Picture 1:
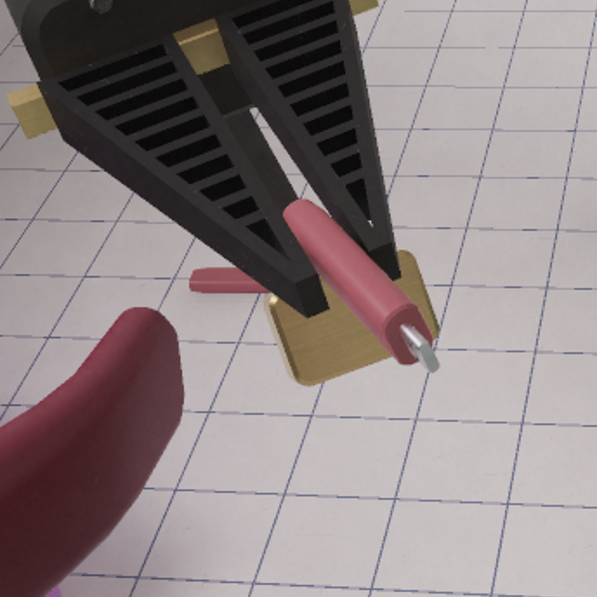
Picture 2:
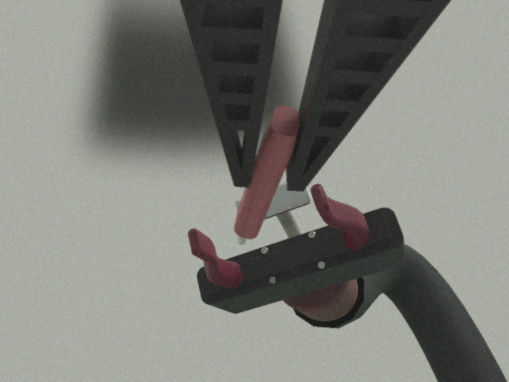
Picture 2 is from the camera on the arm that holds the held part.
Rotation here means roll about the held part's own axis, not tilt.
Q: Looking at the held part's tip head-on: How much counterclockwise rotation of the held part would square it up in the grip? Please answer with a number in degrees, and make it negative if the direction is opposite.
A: -8
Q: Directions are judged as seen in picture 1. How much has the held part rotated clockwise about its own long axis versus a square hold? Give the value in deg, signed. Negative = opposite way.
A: -8
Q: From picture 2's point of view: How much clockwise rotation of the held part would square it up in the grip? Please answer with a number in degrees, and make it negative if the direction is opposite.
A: -8
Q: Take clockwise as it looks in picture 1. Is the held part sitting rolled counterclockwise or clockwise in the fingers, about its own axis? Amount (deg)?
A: counterclockwise, 8°
